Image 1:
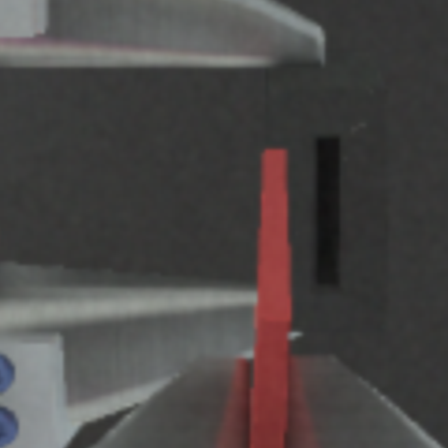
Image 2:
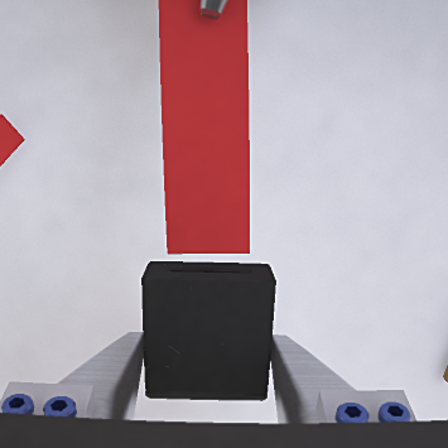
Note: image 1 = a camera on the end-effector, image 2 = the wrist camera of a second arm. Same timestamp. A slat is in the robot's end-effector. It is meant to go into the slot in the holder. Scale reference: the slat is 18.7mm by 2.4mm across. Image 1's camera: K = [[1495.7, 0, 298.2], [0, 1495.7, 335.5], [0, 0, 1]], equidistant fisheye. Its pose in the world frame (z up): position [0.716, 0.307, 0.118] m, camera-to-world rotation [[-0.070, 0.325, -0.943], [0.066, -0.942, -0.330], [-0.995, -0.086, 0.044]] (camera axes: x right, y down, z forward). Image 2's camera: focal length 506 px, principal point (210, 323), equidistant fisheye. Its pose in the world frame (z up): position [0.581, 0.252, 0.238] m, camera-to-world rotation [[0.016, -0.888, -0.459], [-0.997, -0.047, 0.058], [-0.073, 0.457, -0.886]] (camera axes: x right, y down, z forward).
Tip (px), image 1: (270, 225)
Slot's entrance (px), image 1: (327, 213)
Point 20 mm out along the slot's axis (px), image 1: (334, 258)
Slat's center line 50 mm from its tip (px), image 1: (268, 349)
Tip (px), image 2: (208, 252)
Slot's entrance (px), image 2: (209, 269)
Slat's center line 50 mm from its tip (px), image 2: (203, 29)
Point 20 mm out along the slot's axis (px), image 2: (210, 188)
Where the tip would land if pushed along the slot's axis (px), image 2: (208, 278)
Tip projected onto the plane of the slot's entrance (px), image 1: (270, 212)

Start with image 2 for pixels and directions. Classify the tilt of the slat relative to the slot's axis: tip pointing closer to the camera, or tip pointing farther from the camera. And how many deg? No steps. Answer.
0 degrees

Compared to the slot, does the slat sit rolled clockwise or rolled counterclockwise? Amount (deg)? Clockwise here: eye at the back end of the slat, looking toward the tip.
Clockwise, 3 degrees

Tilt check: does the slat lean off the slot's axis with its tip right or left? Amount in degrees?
Right, 2 degrees

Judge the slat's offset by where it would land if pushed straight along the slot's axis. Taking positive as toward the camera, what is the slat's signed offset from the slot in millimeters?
+7 mm

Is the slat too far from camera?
No
